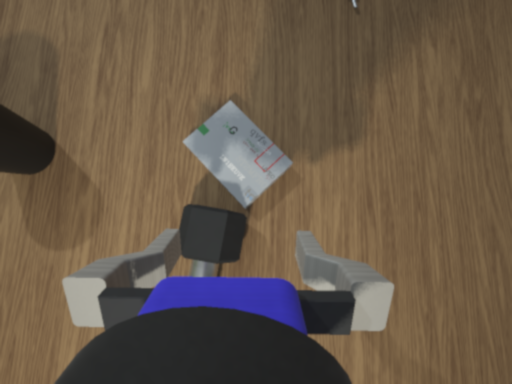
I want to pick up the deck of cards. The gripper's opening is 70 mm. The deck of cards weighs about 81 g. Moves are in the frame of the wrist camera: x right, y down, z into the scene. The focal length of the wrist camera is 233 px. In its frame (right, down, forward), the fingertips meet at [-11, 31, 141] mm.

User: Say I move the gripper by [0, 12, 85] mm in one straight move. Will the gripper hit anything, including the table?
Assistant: Yes.
